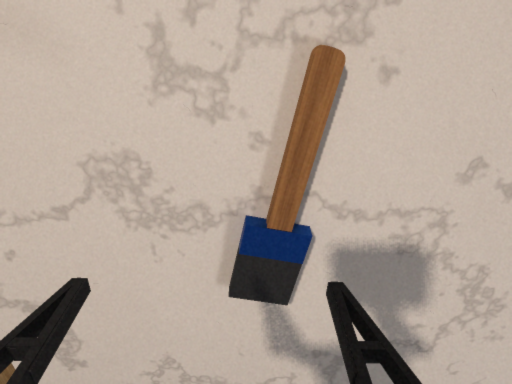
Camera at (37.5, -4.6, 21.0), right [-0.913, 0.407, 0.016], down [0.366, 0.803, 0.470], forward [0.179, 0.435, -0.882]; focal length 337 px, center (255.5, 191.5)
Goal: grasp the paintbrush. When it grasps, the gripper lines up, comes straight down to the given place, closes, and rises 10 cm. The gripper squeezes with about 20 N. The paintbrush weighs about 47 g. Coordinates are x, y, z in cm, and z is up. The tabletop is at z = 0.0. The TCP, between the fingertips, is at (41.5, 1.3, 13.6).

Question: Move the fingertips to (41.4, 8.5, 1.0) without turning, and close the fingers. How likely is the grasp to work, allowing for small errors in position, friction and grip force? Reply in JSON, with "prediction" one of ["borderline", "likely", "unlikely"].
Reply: {"prediction": "borderline"}
